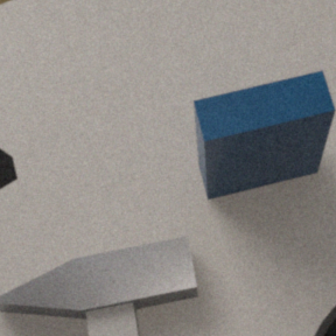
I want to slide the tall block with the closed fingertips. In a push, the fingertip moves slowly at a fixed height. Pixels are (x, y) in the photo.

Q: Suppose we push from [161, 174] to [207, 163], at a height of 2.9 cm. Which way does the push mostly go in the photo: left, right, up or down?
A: right

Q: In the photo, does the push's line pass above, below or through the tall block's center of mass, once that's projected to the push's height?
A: Through it

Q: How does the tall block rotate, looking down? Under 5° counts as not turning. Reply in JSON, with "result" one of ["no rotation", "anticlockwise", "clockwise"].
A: {"result": "no rotation"}
